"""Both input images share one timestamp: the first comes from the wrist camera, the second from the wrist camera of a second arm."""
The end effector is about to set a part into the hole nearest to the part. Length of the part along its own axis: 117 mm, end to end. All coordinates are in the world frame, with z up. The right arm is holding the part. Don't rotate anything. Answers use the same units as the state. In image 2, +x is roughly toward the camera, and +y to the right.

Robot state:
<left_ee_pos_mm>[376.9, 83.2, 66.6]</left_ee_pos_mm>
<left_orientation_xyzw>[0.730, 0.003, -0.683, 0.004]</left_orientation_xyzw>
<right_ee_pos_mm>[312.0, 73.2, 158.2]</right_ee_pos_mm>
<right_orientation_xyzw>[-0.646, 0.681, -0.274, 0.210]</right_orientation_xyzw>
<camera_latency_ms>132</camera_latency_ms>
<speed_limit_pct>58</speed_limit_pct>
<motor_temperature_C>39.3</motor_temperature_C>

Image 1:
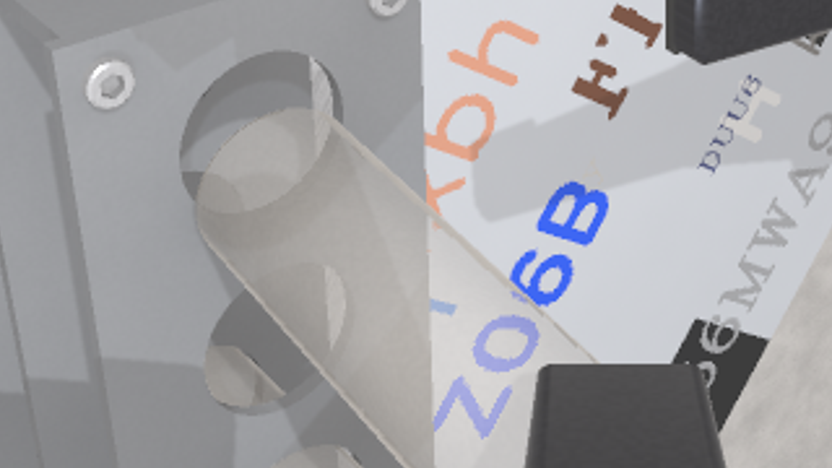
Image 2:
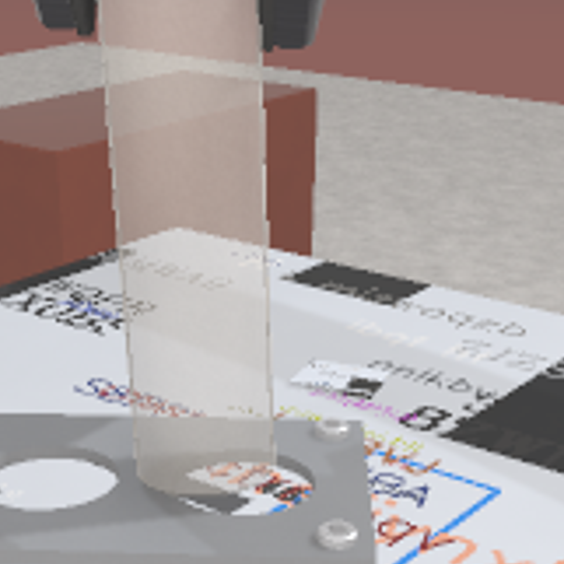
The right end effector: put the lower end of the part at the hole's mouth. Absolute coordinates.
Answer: [312.3, 79.1, 156.9]

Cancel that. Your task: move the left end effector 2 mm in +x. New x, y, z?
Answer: [378.9, 83.2, 66.6]
